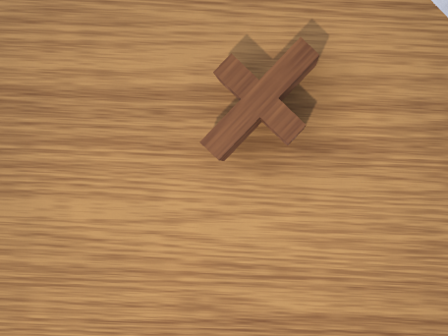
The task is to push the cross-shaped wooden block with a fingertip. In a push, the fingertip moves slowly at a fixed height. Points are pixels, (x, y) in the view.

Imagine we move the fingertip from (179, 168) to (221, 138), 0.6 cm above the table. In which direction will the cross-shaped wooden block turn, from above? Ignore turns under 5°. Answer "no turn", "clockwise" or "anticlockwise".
no turn
